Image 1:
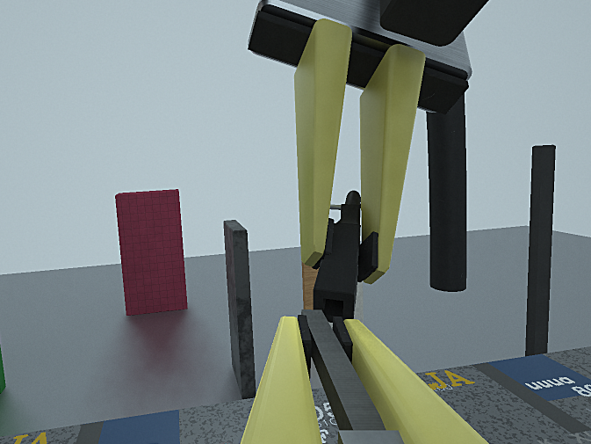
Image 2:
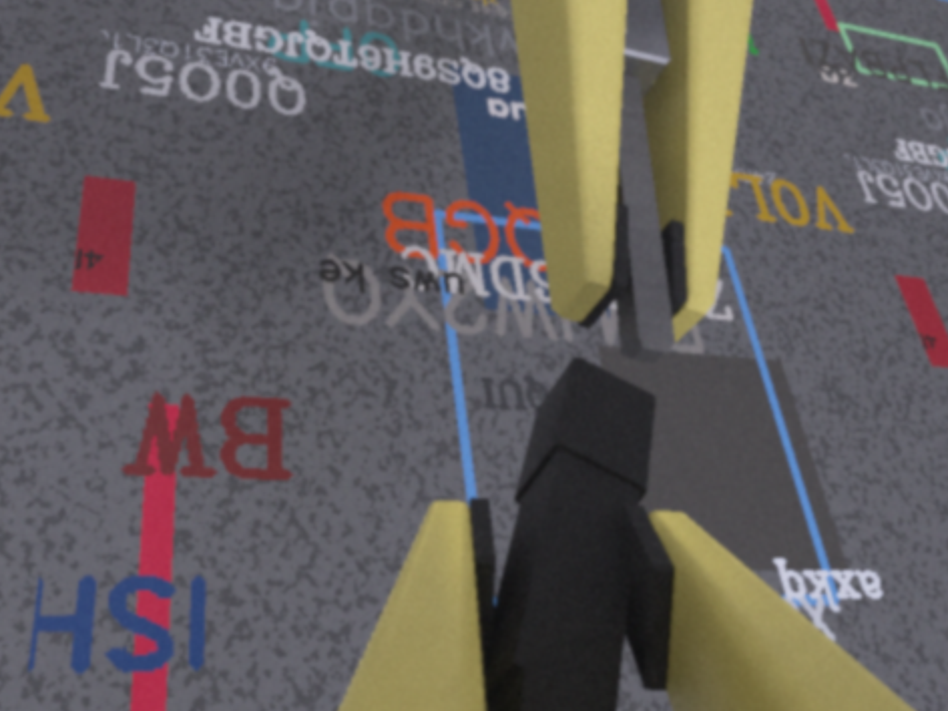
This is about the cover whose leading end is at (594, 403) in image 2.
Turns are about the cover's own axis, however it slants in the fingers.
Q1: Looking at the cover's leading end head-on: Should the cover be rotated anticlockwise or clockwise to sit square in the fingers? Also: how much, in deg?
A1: Clockwise, 22 deg

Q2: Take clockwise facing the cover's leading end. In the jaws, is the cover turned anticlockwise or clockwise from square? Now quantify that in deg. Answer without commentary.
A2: Anticlockwise, 22 deg

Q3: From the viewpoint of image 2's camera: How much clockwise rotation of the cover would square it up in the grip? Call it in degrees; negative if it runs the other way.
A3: -22

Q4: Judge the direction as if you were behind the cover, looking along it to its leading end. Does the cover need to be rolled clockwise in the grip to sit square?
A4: No
